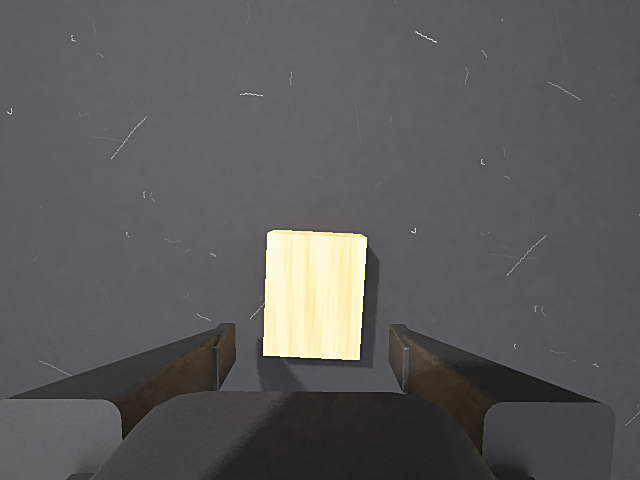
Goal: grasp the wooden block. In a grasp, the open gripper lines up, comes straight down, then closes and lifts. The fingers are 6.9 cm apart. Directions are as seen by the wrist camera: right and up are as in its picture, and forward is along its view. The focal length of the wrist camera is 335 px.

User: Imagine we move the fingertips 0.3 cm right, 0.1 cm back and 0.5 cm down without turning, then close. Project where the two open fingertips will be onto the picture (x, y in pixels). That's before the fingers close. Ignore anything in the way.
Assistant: (242, 353) and (396, 354)

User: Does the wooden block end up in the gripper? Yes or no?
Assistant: No
